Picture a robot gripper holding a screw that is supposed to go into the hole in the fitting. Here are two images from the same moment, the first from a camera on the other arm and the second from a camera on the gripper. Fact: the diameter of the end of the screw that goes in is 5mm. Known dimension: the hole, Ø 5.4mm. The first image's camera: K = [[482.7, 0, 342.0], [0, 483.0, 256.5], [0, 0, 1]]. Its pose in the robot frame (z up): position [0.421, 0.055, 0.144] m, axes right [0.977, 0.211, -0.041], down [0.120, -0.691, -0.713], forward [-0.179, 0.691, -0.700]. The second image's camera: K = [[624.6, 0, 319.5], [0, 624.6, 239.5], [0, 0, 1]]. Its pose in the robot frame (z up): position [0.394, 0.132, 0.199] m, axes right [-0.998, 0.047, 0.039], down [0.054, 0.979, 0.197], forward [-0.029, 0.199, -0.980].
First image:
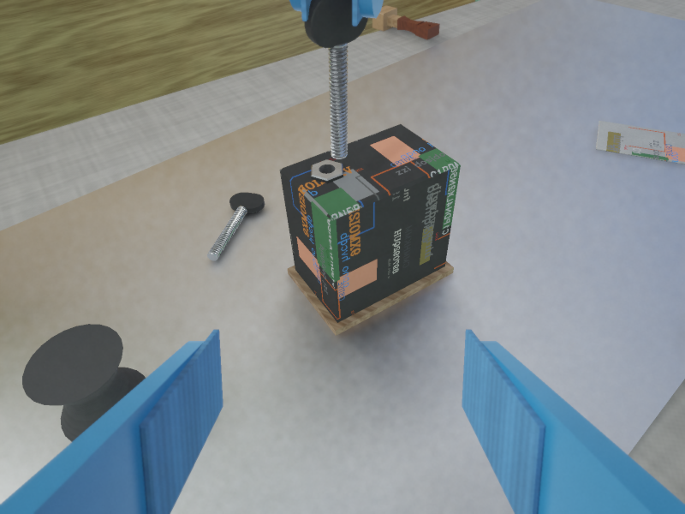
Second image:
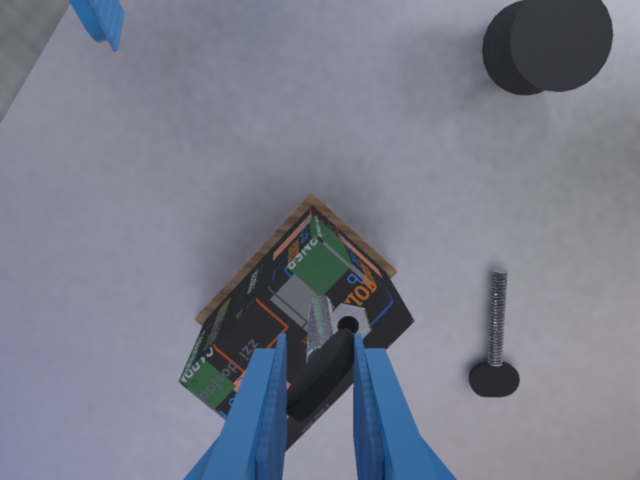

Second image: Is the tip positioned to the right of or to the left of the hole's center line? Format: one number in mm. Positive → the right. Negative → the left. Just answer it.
-5.3

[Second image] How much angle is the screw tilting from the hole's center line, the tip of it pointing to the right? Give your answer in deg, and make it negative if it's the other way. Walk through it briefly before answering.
Tip at [320, 304]
30 mm back along its center line: [320, 355]
If it were straight, that would be at [327, 356]
The difference has a component of 6.4 px to the left
At about 5.76 px/mm, that's 6.4 / 5.76 = 1.1 mm
Its back end leans asin(1.1 / 30) = 2° that way, so its tip points to the right
Answer: 2

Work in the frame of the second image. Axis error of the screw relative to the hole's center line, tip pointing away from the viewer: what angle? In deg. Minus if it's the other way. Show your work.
If it were straight, the screw would be seen about 17° from end-on
It's seen about 17° from end-on
Its back end leans 17 - 17 = 0°
Answer: 0

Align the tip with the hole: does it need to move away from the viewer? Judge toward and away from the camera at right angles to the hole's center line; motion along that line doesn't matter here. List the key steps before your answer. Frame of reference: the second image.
The second image: tip at [320, 304], hole at [348, 326]
The first image: tip at [339, 154], hole at [326, 168]
Let g be the gap along the axis, d the offset away from the second image's camera, and s the offset to the right in the second image
s ≈ -5.3 mm
In the second image it looks -6.0 mm out along the axis: 0.34 g + 0.94 d + 0.05 s = -6.0
In the first image it looks 3.8 mm out along the axis: 0.83 g + 0.55 d + 0.07 s = 3.8
Solving: g = 11.9 mm, d = -10.4 mm
Answer: Yes
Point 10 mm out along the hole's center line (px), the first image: [324, 142]
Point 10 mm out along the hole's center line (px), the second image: [351, 340]
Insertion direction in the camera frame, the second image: [-0.04, -0.20, 0.98]
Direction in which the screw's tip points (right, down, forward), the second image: [0.00, -0.19, 0.98]
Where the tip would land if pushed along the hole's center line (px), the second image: [318, 289]
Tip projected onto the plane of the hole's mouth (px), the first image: [340, 188]

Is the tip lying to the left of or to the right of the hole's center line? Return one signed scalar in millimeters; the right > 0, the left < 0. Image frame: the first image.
4.1

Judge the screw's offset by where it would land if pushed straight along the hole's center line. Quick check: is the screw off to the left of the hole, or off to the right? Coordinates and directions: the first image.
It's off to the right.
